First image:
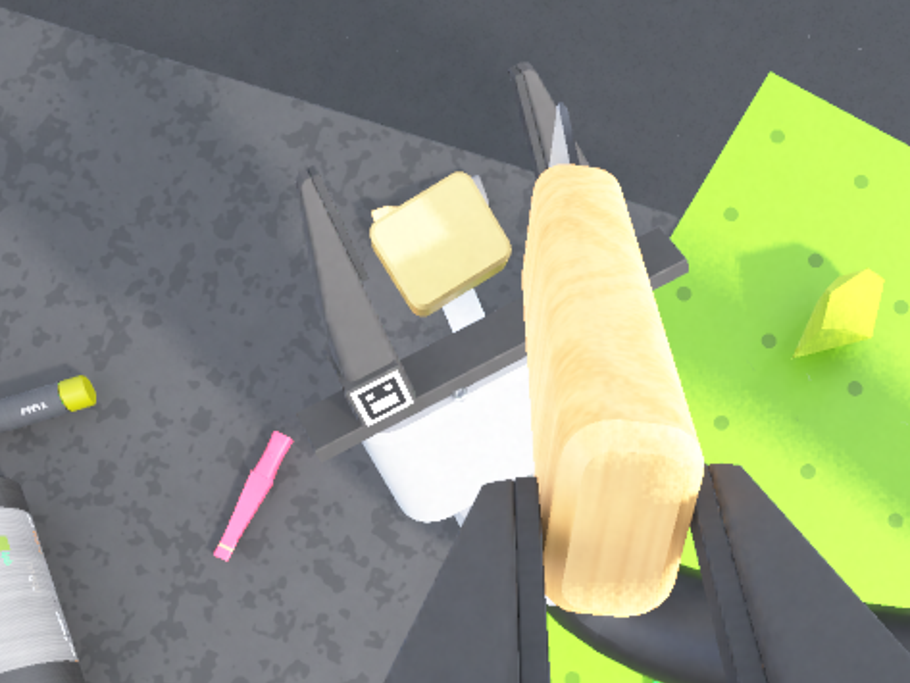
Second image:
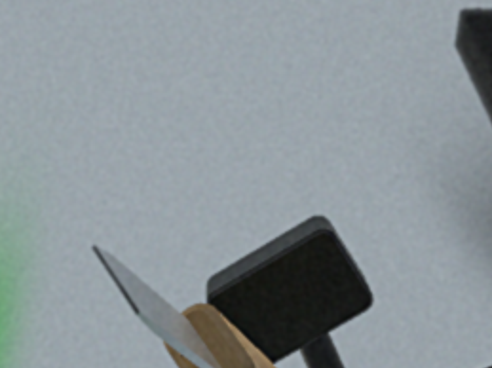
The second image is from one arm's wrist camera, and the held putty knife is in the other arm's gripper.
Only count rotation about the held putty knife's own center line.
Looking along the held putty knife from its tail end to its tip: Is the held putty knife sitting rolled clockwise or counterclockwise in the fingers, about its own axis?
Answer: clockwise
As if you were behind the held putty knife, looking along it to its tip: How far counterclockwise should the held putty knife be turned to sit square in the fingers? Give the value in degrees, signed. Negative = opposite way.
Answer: +12
